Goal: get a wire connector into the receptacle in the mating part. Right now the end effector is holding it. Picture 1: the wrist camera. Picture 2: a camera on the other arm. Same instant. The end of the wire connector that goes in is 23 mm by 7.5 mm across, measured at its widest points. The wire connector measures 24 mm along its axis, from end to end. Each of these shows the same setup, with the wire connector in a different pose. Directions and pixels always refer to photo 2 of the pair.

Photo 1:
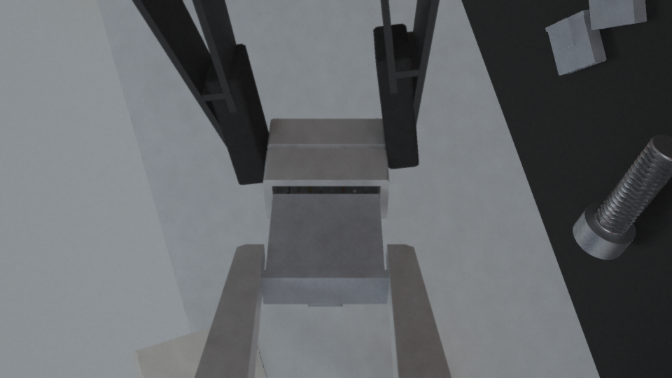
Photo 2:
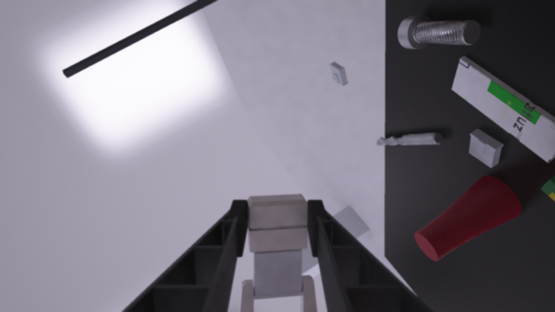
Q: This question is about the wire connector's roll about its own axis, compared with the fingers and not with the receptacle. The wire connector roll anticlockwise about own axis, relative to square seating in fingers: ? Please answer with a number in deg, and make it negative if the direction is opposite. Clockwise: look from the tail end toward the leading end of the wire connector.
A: 0

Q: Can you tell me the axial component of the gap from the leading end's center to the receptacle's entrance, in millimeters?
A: 2 mm

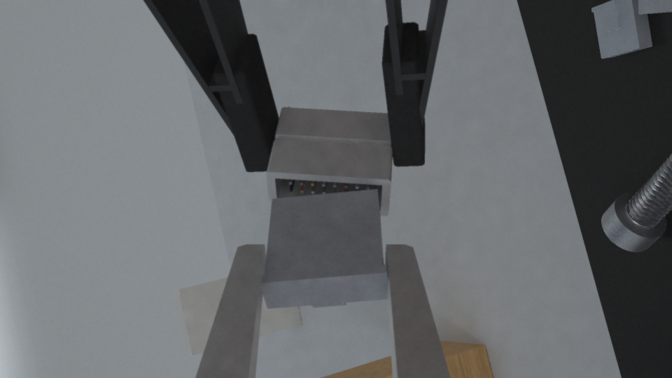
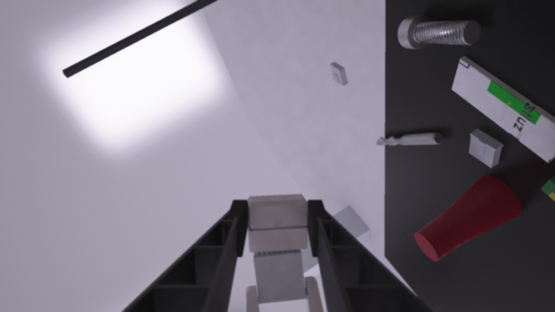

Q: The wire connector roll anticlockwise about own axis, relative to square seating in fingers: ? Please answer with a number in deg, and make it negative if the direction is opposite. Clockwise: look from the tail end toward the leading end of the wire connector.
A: 7

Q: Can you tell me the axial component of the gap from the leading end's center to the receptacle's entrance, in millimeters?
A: 3 mm
